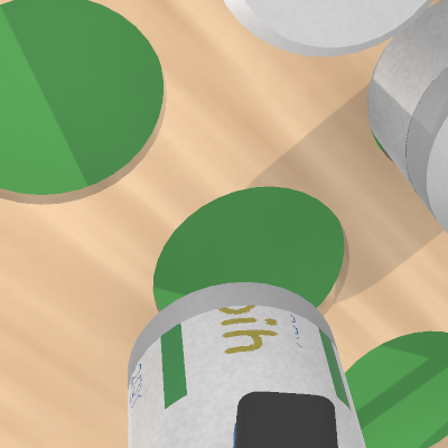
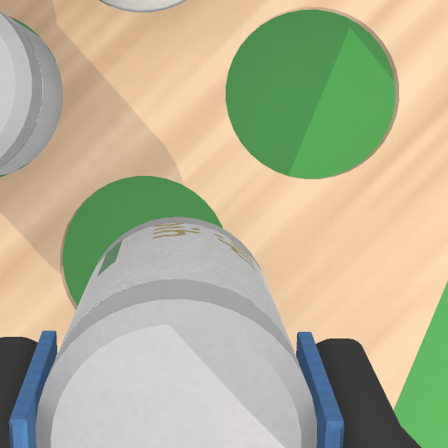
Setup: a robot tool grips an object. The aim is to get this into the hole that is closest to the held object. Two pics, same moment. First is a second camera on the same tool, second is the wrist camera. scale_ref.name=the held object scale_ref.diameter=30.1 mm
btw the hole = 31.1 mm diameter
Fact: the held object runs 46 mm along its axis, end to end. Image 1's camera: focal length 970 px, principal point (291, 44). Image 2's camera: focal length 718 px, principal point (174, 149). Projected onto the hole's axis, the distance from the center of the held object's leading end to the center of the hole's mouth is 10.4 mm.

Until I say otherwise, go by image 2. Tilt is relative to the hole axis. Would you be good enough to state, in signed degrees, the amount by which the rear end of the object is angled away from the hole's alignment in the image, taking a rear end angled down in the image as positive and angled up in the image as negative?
+6.1°
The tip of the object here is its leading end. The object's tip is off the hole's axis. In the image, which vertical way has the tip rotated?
Up
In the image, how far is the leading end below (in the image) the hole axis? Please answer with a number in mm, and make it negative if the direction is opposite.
+5.2
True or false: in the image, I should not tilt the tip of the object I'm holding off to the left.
True
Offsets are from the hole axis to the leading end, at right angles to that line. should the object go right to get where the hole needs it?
no
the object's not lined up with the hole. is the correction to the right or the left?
to the left
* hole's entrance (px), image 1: (253, 274)
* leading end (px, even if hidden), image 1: (231, 356)
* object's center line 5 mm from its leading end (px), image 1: (235, 381)
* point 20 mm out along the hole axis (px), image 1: (288, 361)
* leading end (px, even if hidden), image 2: (177, 302)
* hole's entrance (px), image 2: (144, 261)
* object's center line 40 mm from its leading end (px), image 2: (176, 418)
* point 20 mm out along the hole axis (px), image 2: (133, 281)
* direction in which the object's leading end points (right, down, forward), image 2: [0.01, -0.11, 0.99]
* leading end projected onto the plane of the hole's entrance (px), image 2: (179, 290)
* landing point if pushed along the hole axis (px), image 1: (217, 311)
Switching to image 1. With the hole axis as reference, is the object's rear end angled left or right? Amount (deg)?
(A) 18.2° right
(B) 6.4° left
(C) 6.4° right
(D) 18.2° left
B
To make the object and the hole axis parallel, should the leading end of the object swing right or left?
left
